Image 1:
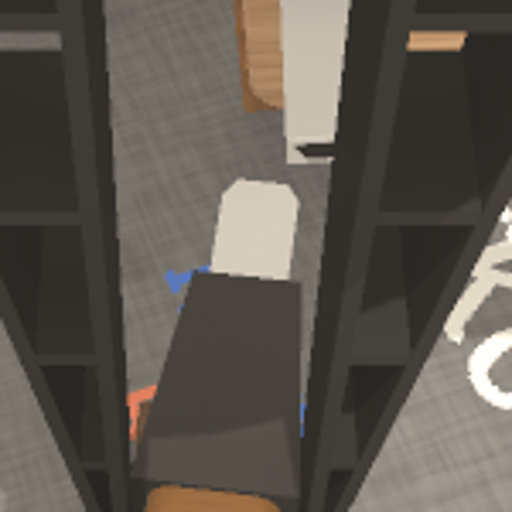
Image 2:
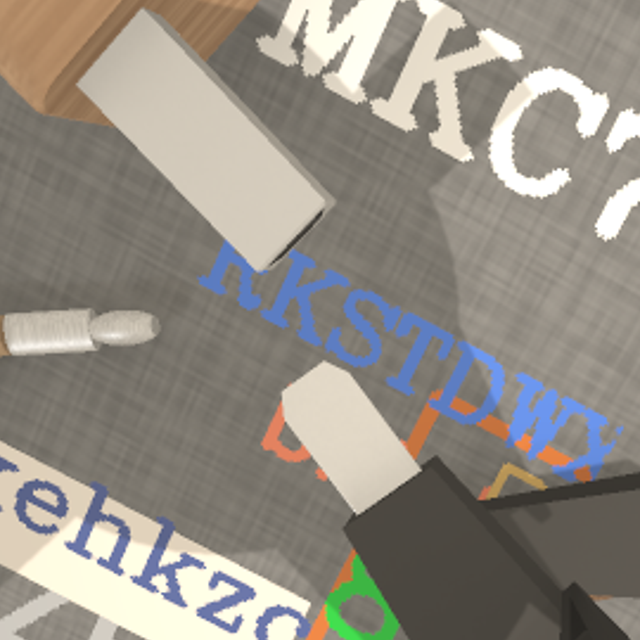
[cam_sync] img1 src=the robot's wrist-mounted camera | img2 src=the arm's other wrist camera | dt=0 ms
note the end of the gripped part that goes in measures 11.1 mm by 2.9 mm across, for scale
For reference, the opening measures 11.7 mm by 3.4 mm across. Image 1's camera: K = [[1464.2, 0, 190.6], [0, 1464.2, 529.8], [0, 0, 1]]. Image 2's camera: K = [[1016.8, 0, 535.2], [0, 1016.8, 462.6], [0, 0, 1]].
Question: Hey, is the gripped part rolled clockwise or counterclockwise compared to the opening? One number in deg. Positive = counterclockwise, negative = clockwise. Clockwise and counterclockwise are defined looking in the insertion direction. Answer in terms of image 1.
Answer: -6

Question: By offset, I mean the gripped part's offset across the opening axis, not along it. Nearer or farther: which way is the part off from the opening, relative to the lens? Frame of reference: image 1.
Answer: Nearer

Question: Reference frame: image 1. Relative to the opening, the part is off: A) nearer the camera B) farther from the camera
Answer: A

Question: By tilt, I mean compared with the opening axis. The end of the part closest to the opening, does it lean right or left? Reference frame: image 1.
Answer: It leans right.

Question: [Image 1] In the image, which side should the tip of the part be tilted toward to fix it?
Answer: Left

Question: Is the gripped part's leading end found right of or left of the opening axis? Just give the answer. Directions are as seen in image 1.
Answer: left

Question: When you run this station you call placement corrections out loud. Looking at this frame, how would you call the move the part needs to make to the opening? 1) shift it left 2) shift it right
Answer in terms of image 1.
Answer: 2
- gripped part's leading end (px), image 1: (262, 186)
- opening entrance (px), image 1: (331, 150)
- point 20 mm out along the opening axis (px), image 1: (337, 250)
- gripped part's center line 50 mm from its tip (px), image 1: (218, 480)
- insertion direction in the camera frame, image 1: [0.00, -0.88, 0.48]
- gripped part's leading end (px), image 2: (303, 375)
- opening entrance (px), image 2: (298, 237)
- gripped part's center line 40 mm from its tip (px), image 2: (474, 602)
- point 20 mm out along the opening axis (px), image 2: (397, 340)
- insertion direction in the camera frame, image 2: [-0.68, -0.72, -0.12]
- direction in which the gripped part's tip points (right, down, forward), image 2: [-0.58, -0.80, -0.16]
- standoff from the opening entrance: 15.2 mm
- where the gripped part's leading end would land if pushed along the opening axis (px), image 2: (224, 294)
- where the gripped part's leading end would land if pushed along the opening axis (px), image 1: (260, 109)

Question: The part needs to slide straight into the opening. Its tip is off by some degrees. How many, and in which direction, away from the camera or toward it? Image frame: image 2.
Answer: 3 degrees, toward the camera.

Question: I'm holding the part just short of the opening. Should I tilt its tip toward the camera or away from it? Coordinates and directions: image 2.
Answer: Away from the camera.
